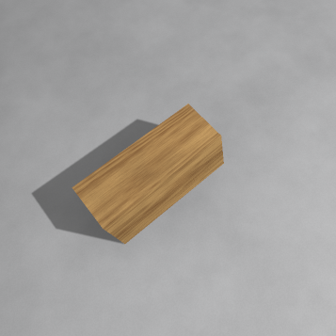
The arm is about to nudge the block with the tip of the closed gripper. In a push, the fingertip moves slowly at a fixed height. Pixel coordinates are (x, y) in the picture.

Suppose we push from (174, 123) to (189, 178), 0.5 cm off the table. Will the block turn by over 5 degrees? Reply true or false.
true
